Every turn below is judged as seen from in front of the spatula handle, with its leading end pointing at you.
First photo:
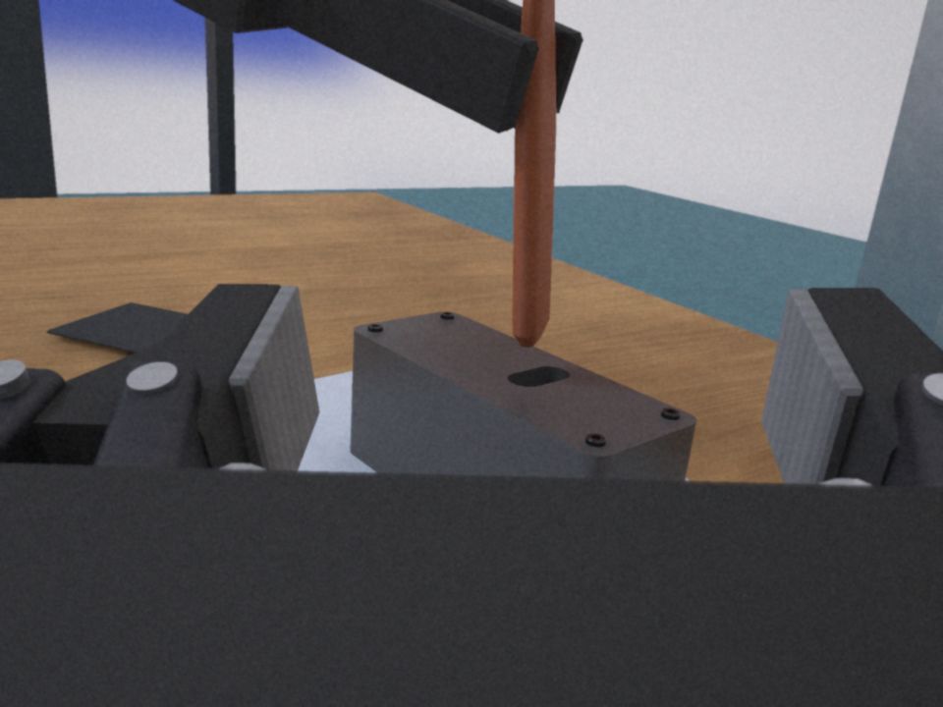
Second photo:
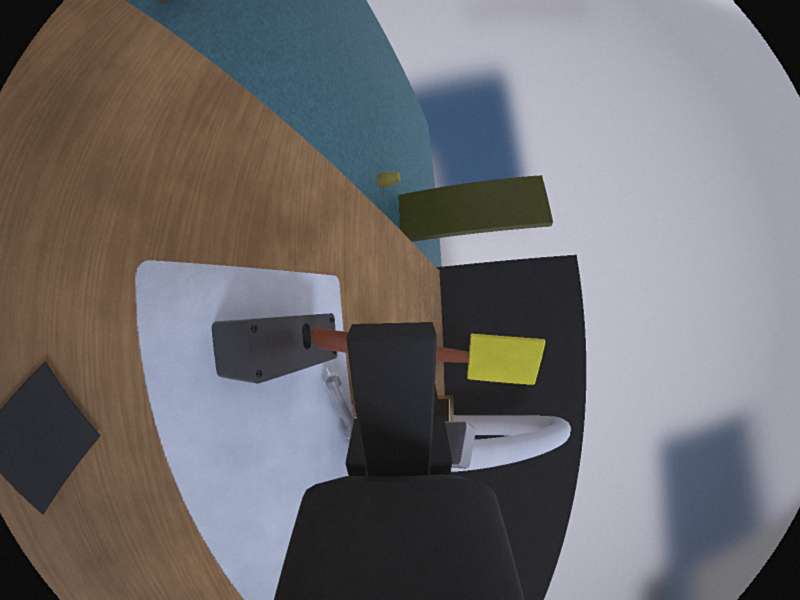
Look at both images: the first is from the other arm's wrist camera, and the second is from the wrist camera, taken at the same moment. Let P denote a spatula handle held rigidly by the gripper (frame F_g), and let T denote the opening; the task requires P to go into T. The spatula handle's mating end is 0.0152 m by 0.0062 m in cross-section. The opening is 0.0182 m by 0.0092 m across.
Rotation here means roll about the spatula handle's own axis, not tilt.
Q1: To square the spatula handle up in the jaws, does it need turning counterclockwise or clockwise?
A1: Counterclockwise
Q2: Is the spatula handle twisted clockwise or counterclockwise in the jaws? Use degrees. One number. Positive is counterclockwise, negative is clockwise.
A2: -10
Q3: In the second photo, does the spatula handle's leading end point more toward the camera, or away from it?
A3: Away
